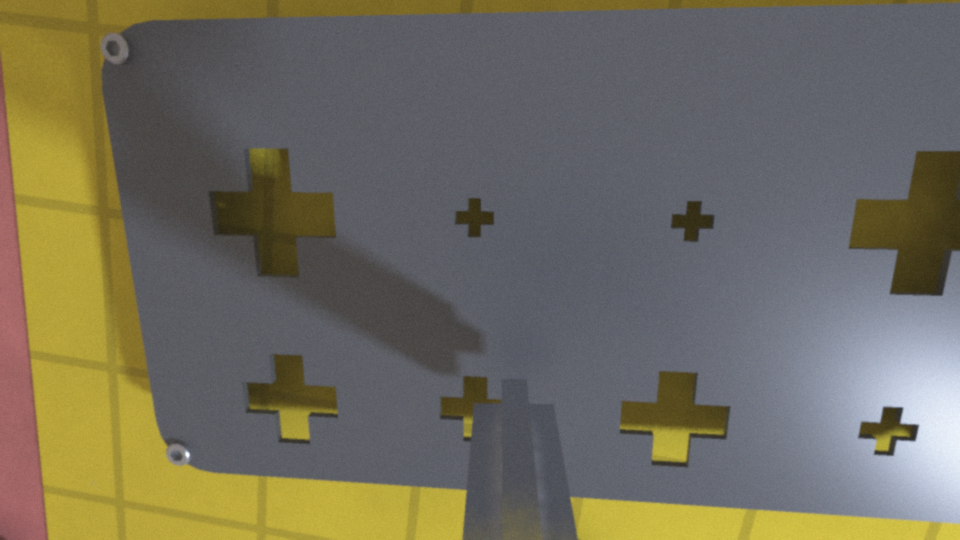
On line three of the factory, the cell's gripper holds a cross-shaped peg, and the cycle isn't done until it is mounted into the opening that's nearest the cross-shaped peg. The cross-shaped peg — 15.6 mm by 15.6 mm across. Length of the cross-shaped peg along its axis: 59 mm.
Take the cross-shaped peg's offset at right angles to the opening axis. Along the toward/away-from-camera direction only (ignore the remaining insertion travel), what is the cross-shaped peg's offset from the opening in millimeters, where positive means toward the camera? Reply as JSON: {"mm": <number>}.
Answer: {"mm": 9.1}
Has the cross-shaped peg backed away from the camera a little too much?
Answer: No
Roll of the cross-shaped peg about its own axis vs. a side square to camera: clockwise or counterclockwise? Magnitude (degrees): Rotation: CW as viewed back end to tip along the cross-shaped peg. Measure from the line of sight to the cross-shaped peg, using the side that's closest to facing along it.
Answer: Clockwise, 3 degrees
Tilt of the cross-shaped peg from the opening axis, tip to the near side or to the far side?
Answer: Near side
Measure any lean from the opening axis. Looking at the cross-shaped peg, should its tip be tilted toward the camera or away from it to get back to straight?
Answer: away
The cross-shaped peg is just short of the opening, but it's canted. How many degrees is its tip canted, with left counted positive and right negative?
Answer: +5°
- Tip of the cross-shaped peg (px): (513, 412)
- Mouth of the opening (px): (475, 409)
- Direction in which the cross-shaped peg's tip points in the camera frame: [0.03, -0.29, 0.96]
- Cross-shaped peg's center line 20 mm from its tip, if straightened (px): (506, 473)
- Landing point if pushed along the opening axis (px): (517, 380)
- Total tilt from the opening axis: 5 degrees
